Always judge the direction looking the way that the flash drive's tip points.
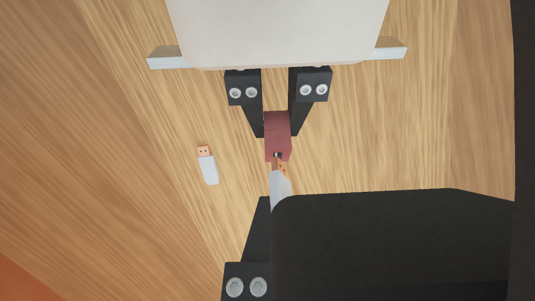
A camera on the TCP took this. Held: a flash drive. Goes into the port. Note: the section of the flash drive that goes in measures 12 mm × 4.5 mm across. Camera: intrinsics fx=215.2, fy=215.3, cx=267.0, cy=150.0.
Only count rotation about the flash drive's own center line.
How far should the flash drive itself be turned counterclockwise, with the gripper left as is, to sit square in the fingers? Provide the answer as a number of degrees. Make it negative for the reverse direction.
-29
